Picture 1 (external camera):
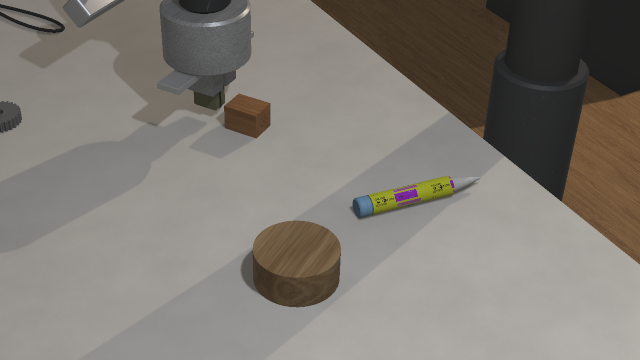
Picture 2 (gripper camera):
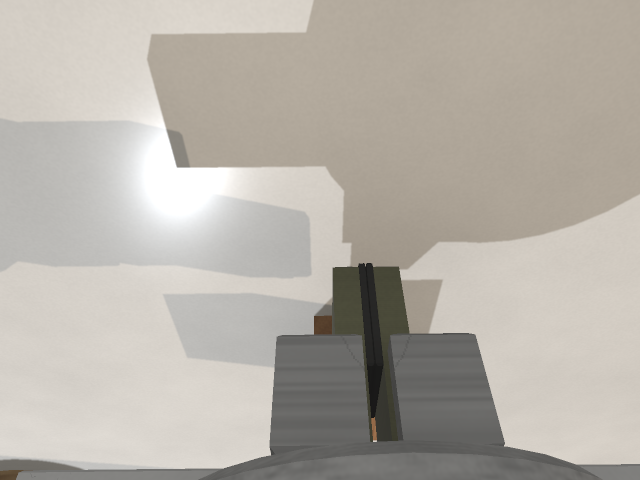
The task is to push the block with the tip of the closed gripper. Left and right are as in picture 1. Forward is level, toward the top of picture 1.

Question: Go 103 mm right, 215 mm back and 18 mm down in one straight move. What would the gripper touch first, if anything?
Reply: The block
